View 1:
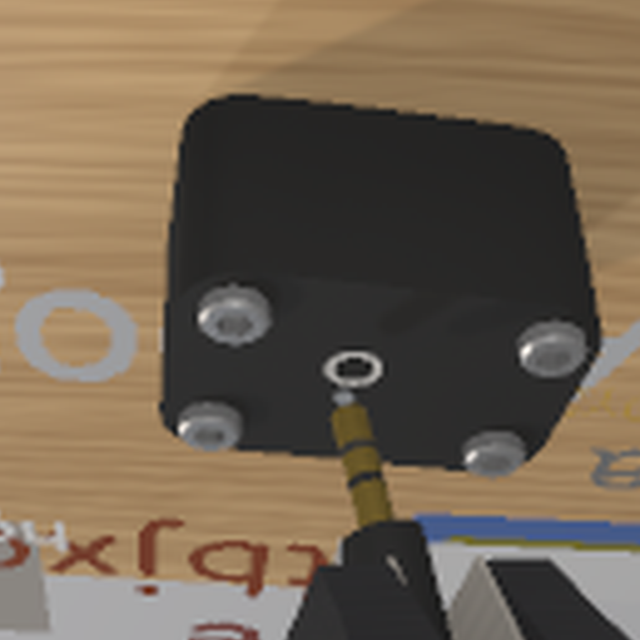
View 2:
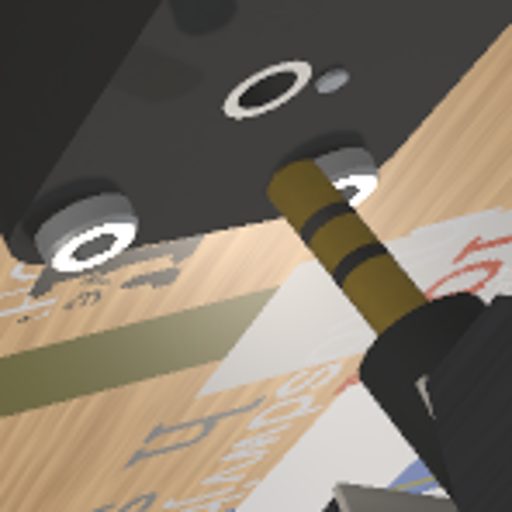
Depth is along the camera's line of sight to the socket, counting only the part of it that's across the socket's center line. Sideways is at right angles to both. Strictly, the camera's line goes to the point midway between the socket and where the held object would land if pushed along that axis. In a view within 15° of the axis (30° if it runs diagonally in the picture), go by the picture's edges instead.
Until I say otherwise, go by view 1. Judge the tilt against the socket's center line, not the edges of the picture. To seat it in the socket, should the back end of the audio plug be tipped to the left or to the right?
left

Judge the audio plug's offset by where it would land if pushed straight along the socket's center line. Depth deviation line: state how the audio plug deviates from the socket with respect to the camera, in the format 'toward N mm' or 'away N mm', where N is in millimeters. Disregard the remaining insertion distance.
toward 1.2 mm

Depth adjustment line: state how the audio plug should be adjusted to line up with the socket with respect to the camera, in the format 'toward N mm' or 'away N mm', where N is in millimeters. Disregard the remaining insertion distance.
away 1.2 mm

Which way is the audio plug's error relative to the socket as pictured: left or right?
Left

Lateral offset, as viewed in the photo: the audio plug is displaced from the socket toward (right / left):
Left
